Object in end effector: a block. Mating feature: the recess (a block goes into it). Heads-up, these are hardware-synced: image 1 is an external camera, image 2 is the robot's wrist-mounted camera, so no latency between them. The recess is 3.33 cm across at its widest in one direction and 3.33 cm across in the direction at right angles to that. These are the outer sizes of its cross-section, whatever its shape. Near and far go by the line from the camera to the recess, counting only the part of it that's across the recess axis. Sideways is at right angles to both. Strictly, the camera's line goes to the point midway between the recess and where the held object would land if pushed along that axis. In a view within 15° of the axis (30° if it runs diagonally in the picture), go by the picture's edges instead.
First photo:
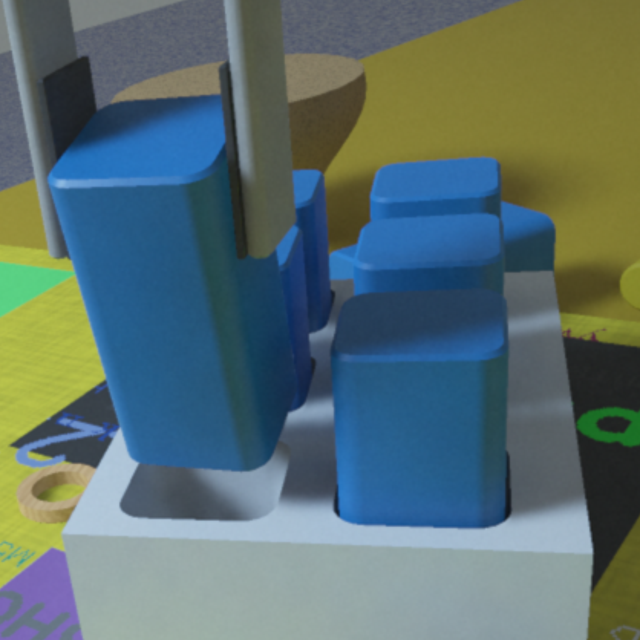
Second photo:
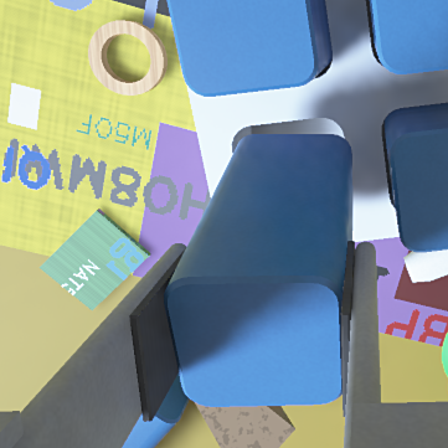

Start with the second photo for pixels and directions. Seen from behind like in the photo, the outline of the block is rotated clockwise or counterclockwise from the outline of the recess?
clockwise

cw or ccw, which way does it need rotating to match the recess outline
ccw

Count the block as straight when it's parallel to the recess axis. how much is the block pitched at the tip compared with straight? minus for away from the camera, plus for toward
+11°

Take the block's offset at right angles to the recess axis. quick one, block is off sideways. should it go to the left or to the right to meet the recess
to the left

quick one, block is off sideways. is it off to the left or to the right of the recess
to the right

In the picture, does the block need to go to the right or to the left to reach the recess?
It needs to go to the left.

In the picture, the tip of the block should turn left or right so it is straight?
right

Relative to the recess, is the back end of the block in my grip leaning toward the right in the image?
Yes

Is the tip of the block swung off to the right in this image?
No.

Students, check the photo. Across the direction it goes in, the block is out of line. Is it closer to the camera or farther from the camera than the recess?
Closer
